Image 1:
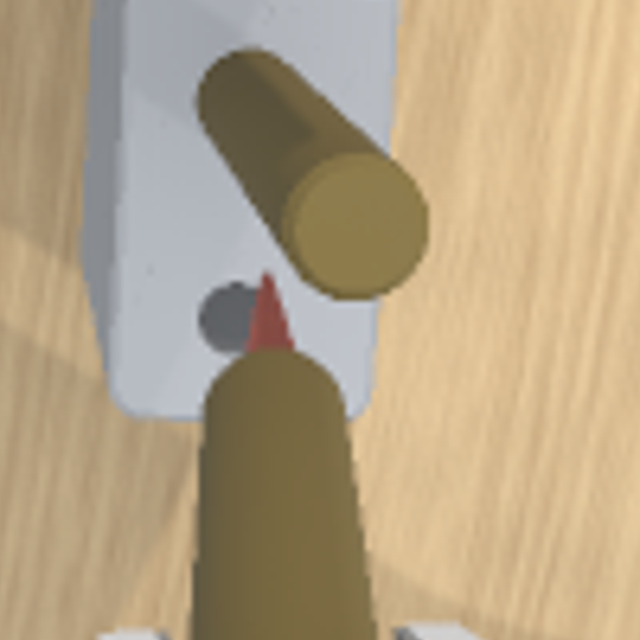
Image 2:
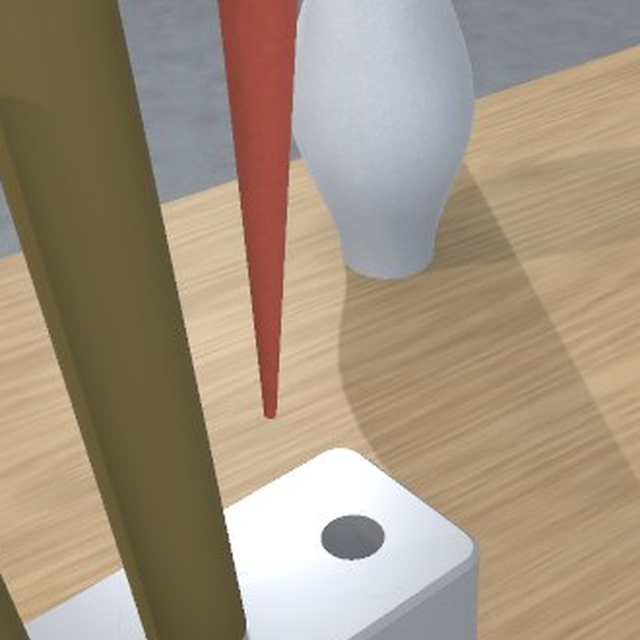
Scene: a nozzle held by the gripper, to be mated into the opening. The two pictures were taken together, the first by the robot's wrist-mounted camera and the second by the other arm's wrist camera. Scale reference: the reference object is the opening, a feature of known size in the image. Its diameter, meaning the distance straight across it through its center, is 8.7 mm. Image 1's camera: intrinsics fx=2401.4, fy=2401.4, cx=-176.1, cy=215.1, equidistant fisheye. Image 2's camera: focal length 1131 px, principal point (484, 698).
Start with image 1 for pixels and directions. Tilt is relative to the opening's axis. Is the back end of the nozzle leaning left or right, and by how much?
Left, 6°

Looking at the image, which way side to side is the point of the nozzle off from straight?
Right

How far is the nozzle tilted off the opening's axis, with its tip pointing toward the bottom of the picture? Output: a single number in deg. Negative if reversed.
-2

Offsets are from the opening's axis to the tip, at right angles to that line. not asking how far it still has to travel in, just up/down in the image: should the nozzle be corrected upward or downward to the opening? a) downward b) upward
a

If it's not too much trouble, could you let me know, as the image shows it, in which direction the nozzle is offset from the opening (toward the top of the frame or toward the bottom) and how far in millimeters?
Toward the top of the frame, 10.2 mm
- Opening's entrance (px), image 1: (235, 319)
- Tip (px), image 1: (267, 279)
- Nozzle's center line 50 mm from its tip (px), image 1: (274, 421)
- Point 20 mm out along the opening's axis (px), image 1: (255, 360)
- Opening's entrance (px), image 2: (352, 537)
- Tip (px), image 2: (270, 414)
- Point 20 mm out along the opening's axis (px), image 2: (342, 418)
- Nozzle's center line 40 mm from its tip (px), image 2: (259, 49)
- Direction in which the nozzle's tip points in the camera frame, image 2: [-0.13, 0.57, 0.81]
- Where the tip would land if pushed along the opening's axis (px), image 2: (294, 574)
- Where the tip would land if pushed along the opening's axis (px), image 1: (240, 232)
